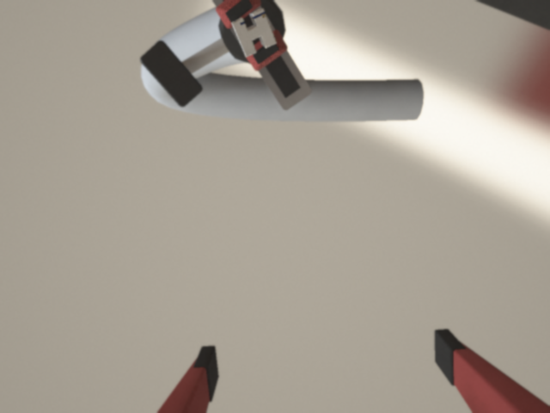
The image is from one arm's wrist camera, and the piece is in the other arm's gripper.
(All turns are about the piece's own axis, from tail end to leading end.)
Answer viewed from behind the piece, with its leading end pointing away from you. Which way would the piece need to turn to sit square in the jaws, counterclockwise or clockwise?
Clockwise
